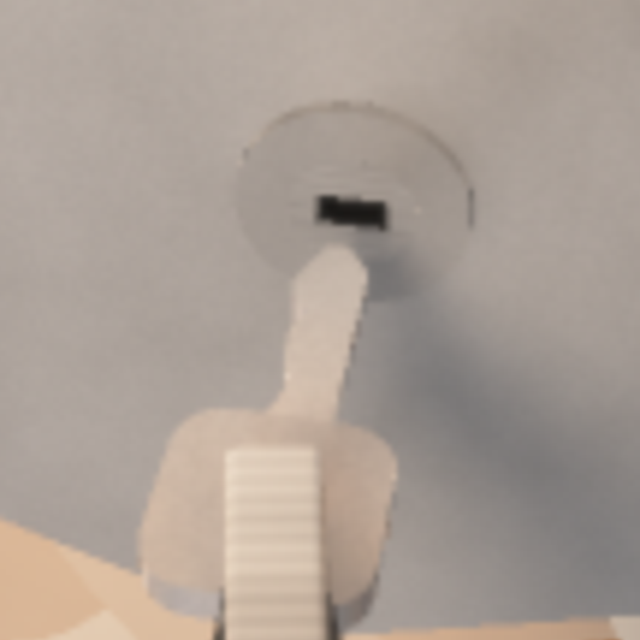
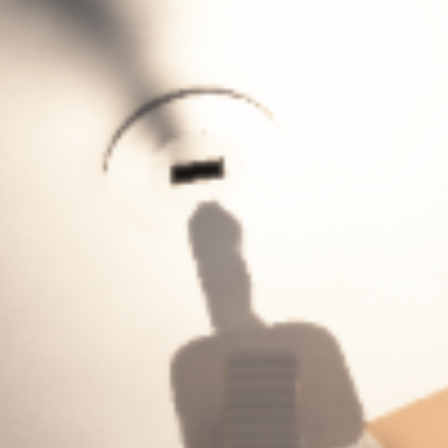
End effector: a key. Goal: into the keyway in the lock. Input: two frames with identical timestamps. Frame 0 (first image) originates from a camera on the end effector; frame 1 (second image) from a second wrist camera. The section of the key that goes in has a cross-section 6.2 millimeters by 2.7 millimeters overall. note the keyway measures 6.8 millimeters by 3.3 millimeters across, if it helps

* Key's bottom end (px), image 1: (339, 257)
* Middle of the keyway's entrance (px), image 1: (351, 212)
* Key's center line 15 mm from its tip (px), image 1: (307, 376)
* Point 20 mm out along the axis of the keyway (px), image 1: (311, 364)
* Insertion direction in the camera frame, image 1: [0.20, -0.74, 0.64]
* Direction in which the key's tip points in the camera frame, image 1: [0.20, -0.74, 0.64]
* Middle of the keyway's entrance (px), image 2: (197, 171)
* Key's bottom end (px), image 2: (208, 209)
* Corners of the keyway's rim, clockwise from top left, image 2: (169, 165), (224, 156), (225, 177), (170, 186)
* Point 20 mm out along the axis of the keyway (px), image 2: (231, 286)
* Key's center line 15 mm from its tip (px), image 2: (234, 298)
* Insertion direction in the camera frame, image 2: [-0.23, -0.74, 0.63]
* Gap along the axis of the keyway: 7 mm
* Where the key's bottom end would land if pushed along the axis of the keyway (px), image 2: (197, 173)
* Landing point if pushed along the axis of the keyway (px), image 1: (352, 209)

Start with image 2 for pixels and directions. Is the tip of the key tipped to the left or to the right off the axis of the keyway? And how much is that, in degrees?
0.1 deg right

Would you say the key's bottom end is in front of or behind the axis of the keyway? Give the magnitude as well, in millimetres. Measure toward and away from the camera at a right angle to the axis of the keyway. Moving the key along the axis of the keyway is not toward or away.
0 mm
